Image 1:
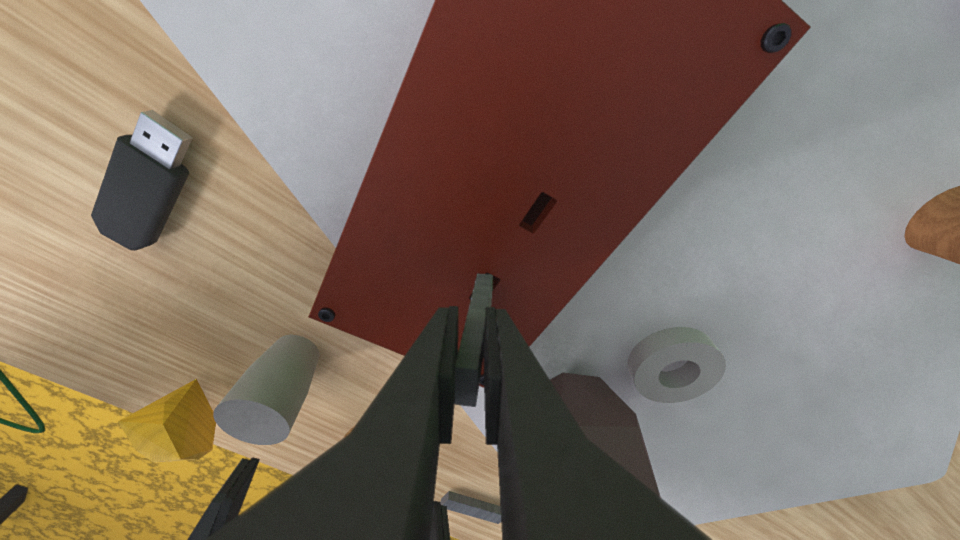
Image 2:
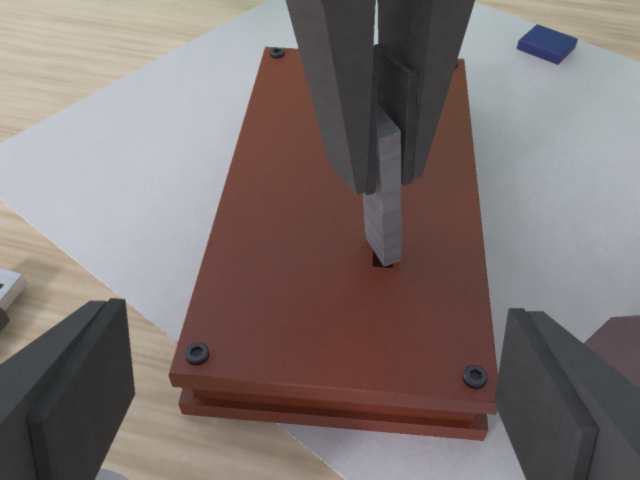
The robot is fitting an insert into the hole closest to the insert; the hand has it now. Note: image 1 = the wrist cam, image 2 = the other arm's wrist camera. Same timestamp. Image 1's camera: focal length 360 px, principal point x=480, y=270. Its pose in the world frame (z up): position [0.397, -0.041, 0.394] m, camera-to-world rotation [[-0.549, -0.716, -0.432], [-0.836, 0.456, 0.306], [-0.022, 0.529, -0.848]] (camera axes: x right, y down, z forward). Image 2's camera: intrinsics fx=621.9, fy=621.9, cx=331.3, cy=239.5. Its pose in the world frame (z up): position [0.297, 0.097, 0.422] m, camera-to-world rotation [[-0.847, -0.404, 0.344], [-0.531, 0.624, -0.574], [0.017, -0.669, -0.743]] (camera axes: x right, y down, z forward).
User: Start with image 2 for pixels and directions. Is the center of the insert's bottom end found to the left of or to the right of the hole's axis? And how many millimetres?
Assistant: left, 0.1 mm
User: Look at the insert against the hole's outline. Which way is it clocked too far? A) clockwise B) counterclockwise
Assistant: B
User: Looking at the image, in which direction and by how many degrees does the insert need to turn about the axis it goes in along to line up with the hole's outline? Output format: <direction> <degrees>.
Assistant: clockwise 28
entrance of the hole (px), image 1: x=484, y=289
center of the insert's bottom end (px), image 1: x=484, y=289
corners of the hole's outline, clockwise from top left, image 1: x=486, y=272, x=501, y=279, x=482, y=305, x=468, y=298
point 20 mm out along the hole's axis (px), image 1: x=483, y=330
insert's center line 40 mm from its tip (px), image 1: x=466, y=382
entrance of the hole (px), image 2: x=383, y=250
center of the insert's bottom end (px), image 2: x=383, y=248
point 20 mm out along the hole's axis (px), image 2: x=389, y=195
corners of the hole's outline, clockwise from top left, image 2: x=373, y=232, x=394, y=234, x=393, y=268, x=372, y=266
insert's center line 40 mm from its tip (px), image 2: x=378, y=126
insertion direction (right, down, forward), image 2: [-0.02, 0.67, 0.74]
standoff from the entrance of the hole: 0.7 mm
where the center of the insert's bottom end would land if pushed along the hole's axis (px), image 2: x=383, y=249
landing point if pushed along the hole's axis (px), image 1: x=484, y=288
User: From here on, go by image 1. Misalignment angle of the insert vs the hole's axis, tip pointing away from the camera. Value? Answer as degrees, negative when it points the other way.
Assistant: +3
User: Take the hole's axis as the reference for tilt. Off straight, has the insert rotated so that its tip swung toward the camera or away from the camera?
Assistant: Away from the camera
